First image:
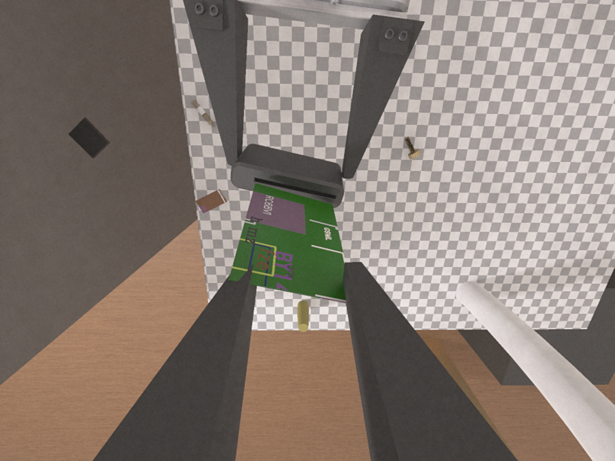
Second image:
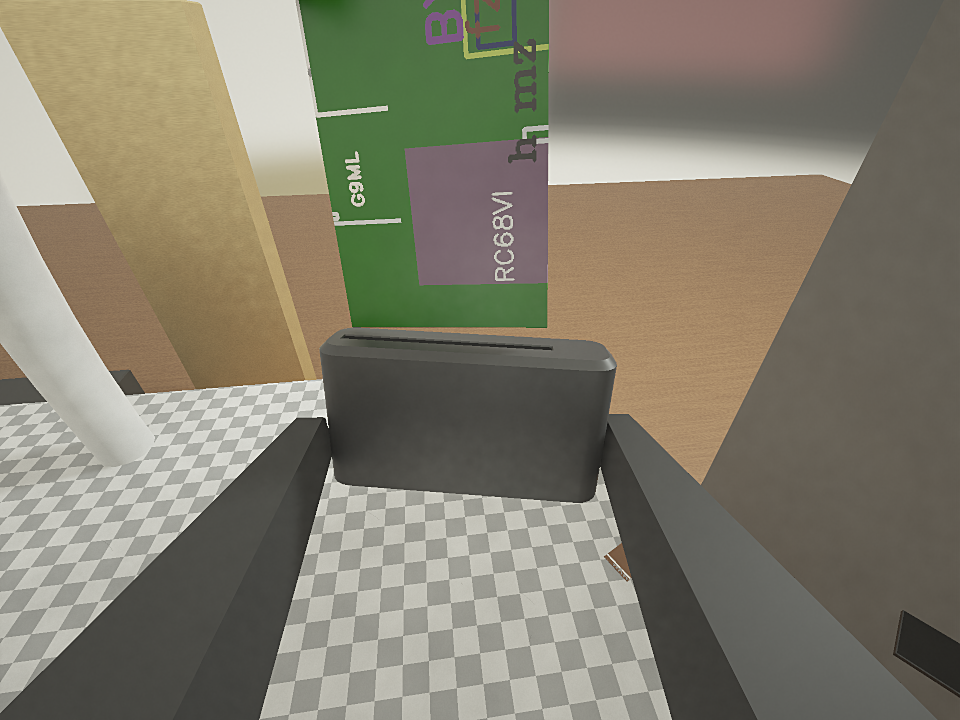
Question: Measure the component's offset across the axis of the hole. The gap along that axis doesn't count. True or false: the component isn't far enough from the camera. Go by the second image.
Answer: False
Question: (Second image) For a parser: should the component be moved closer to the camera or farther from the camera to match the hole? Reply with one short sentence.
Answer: It should be moved closer to the camera.
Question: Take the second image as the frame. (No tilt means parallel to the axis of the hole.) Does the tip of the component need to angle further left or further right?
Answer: Further left
